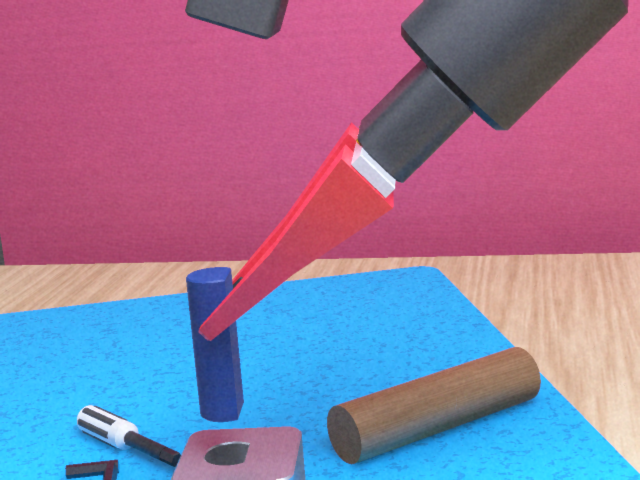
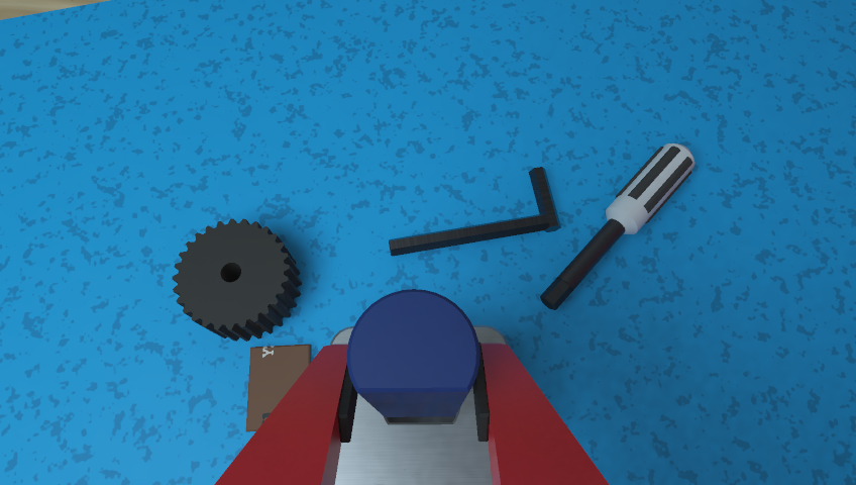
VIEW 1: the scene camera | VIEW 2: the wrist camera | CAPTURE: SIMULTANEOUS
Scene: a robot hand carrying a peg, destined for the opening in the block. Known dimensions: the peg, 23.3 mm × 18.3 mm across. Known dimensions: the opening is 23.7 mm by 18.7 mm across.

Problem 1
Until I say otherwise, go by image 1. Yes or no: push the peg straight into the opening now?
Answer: Yes. It's lined up and straight, so push it straight in.
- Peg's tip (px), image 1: (226, 412)
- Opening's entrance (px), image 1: (230, 453)
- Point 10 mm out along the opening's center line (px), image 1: (228, 432)
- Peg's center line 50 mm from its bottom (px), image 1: (215, 305)
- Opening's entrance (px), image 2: (420, 399)
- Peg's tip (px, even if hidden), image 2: (419, 392)
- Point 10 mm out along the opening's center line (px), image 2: (420, 395)
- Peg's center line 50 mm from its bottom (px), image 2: (415, 364)
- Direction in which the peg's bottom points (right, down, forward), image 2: [0.00, 0.35, 0.94]
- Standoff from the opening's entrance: 20 mm
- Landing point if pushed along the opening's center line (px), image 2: (420, 398)
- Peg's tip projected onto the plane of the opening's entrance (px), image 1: (230, 453)

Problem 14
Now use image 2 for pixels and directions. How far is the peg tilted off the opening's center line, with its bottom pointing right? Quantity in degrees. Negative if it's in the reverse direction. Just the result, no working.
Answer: -0.2
